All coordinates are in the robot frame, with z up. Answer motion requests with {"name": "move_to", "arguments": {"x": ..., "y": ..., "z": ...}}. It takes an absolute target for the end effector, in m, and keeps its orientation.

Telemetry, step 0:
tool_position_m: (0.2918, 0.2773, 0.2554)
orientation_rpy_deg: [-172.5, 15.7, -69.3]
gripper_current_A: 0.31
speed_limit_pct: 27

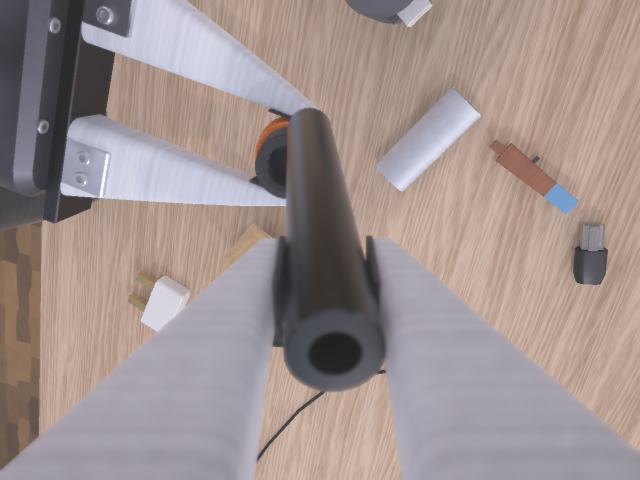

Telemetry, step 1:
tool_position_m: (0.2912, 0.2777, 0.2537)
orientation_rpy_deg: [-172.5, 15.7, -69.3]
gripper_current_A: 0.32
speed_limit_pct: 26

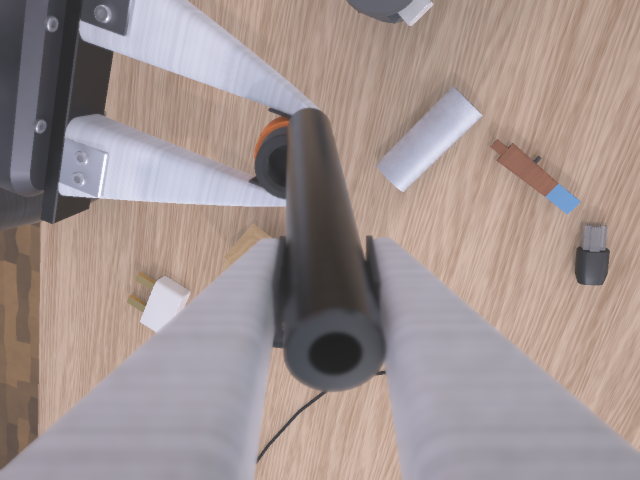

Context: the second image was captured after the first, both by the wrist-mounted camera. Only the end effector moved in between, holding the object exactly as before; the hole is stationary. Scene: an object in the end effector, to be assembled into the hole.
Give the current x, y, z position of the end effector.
(0.2912, 0.2777, 0.2537)
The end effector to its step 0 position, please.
{"name": "move_to", "arguments": {"x": 0.2918, "y": 0.2773, "z": 0.2554}}
